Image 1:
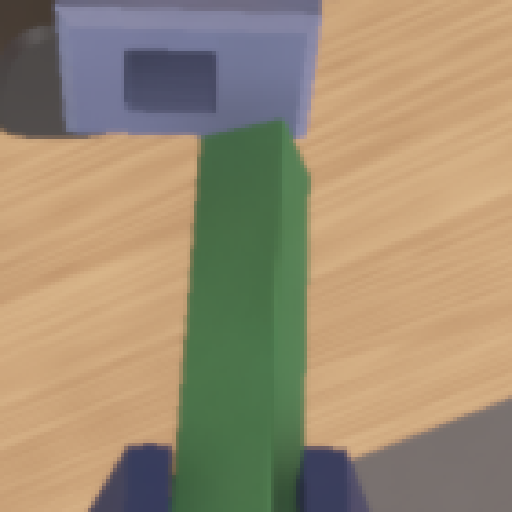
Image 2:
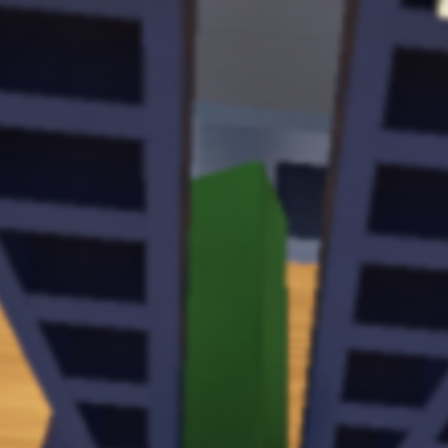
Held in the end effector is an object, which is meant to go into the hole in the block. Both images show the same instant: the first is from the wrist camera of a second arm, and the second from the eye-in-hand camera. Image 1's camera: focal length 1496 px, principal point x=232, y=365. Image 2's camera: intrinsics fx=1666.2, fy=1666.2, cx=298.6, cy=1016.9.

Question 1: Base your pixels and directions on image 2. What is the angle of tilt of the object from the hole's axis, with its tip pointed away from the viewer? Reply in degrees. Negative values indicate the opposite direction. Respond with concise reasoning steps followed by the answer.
If it were straight, the object would be seen about 36° from end-on
It's seen about 41° from end-on
Its back end leans 41 - 36 = 5° away from the viewer, so its tip points toward the viewer
=> -5
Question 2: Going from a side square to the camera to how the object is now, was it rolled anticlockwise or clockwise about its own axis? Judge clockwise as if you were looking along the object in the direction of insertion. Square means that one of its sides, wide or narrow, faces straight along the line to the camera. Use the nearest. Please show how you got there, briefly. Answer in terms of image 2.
Across its tip, its midline runs from x=196, y=215 to x=275, y=193
Square to the camera, that would run from x=193, y=203 to x=277, y=206
So it's rolled about 20° anticlockwise
=> Anticlockwise
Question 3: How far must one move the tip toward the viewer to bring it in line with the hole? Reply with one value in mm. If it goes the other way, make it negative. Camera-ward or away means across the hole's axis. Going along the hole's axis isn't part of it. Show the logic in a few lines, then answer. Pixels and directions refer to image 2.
Image 2: tip at x=235, y=204, hole at x=315, y=203
Image 1: tip at x=255, y=157, hole at x=171, y=82
Let g be the gap along the axis, d the offset away from image 2's camera, and s the offset to the right in image 2
s ≈ -8.6 mm
In image 2 it looks 0.5 mm out along the axis: 0.59 g + 0.81 d + 0.03 s = 0.5
In image 1 it looks 7.1 mm out along the axis: 0.75 g - 0.66 d + 0.02 s = 7.1
Solving: g = 6.4 mm, d = -3.7 mm
=> -3.7
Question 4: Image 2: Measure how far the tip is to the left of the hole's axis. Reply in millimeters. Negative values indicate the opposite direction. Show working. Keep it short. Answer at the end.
Tip at x=235, y=204, hole at x=315, y=203
Gap along the axis ≈ 6.4 mm
Pushed straight in, it lands at x=238, y=165
Its miss has a component of 79.0 px to the left
Scale that way ≈ 9.19 px/mm
Offset = 79.0 / 9.19 = 8.6 mm
=> 8.6
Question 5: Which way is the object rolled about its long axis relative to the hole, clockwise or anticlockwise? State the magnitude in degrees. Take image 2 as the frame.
22 degrees anticlockwise
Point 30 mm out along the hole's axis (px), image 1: x=163, y=335
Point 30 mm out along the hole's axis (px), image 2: x=307, y=397
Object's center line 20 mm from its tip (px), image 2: x=234, y=348
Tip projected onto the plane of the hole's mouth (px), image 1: x=255, y=108
